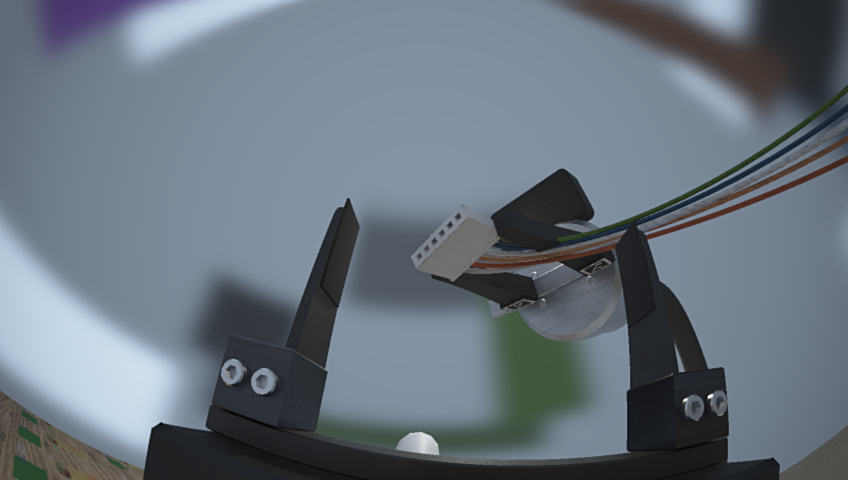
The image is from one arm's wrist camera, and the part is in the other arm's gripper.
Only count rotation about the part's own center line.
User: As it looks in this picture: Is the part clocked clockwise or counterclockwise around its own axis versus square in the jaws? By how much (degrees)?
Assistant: 15 degrees counterclockwise

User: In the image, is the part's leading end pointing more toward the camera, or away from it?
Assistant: Toward

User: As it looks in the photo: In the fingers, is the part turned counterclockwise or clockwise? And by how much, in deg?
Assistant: 15 degrees counterclockwise

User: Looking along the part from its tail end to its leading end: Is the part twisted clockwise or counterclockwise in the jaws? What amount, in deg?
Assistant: 15 degrees clockwise
